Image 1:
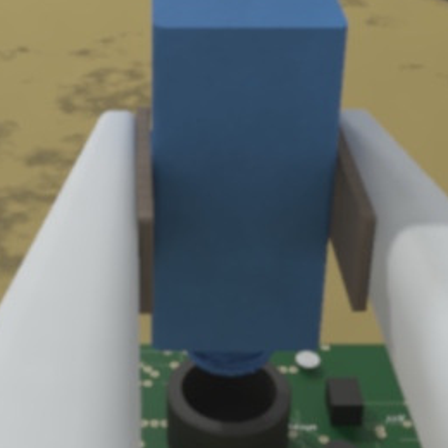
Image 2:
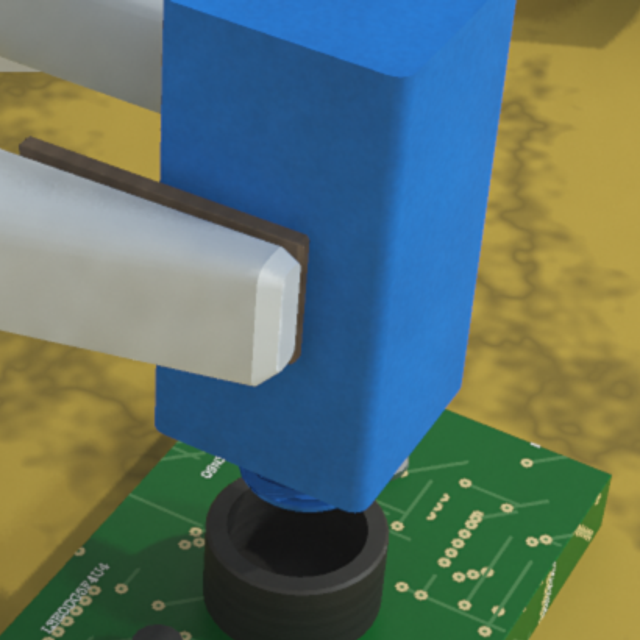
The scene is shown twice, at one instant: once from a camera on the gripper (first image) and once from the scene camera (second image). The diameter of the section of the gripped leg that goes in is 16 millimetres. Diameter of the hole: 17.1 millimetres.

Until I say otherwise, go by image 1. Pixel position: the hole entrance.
(229, 388)

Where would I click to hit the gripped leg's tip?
(228, 346)

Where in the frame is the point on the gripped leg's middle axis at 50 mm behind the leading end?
(239, 86)

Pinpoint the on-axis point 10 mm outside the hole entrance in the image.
(231, 343)

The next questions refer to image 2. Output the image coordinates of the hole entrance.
(297, 525)

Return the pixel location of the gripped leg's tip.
(305, 468)

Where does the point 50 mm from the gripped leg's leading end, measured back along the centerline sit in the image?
(334, 109)

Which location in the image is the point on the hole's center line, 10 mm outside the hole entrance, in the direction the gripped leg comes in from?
(302, 464)

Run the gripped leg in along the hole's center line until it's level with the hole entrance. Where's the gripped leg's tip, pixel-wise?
(300, 524)

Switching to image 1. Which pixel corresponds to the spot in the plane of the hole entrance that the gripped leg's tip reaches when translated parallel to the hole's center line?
(226, 387)

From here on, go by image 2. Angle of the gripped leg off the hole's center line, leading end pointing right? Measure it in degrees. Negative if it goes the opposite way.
0

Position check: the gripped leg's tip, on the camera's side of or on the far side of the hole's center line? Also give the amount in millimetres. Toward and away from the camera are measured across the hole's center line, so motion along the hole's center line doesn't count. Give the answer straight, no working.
0 mm
